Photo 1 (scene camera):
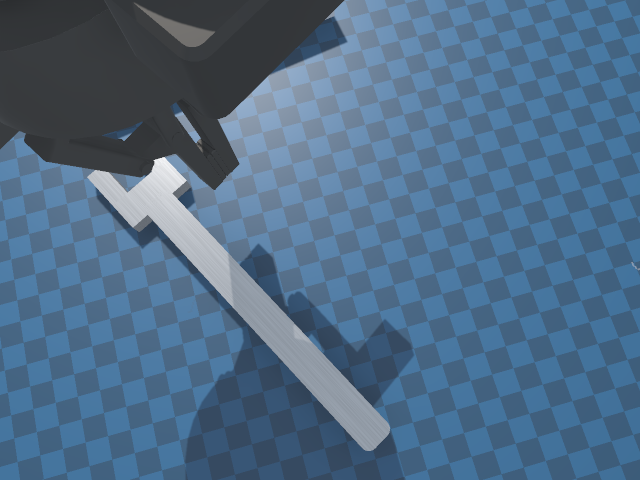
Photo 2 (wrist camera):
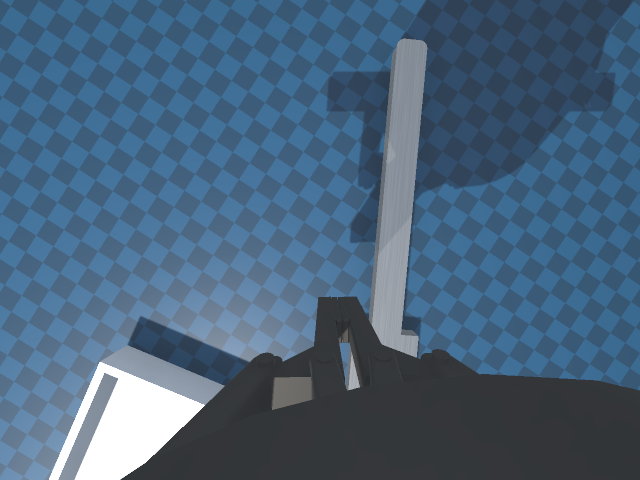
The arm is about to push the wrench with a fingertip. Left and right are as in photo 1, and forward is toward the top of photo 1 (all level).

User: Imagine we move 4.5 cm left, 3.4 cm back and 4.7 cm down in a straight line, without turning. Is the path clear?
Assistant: No
